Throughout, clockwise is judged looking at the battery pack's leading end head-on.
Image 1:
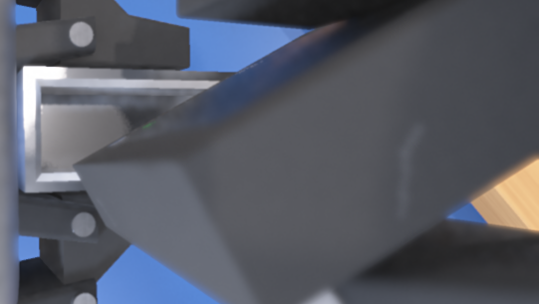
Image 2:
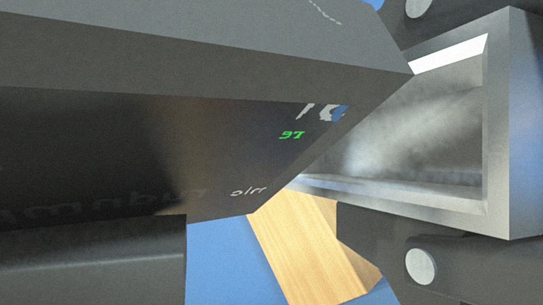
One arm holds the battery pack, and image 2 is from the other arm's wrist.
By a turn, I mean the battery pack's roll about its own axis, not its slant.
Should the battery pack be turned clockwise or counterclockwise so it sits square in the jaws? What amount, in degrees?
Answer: Counterclockwise, 28°
